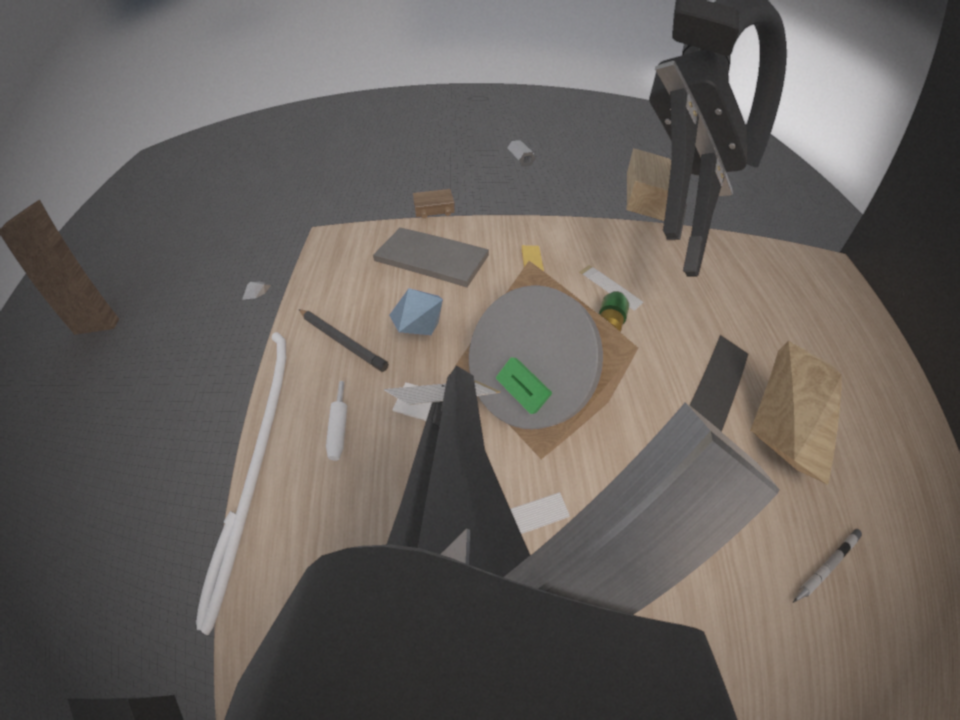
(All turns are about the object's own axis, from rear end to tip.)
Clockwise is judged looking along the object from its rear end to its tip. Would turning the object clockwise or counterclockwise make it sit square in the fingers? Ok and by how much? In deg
21° clockwise

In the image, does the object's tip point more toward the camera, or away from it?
Away
